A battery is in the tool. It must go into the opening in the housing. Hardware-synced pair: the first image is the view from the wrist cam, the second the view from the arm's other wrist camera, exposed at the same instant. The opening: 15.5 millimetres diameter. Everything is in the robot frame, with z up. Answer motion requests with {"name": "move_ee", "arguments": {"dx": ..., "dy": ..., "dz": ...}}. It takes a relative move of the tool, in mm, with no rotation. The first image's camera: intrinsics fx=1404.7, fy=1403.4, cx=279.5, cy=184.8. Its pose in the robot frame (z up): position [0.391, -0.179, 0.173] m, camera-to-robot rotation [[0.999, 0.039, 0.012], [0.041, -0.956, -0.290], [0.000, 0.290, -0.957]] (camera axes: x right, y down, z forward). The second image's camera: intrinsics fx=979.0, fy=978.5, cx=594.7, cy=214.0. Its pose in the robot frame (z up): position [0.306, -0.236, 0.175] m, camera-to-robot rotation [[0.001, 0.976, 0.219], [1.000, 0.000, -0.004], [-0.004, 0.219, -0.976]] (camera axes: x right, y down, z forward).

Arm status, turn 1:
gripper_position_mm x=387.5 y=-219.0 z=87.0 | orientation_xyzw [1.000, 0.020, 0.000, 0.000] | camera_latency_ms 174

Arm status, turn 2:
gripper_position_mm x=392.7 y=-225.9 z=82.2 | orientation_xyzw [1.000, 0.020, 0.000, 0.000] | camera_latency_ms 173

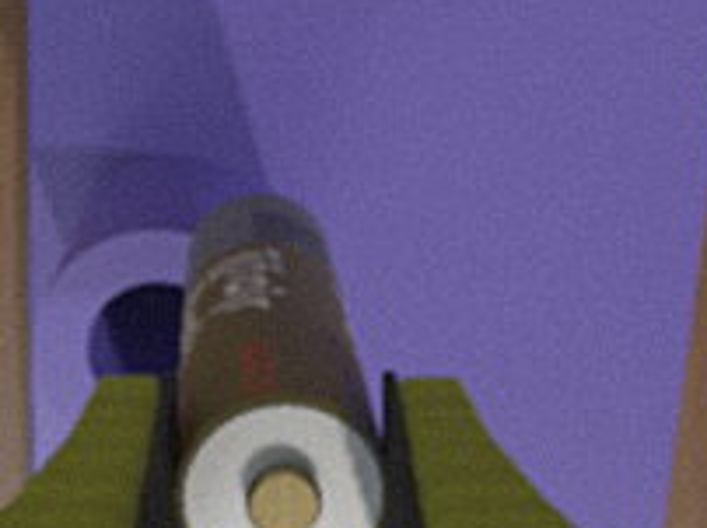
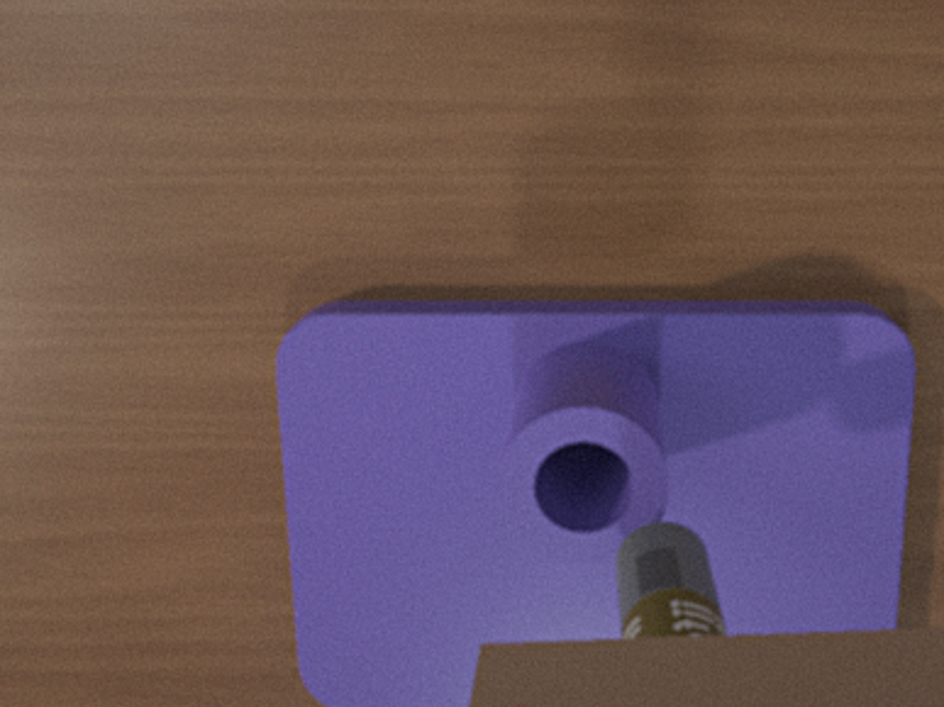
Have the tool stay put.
{"name": "move_ee", "arguments": {"dx": 0.0, "dy": 0.0, "dz": 0.0}}
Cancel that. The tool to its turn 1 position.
{"name": "move_ee", "arguments": {"dx": -5.2, "dy": 6.9, "dz": 4.8}}
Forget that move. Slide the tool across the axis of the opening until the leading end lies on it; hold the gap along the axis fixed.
{"name": "move_ee", "arguments": {"dx": -10.0, "dy": -12.0, "dz": 0.0}}
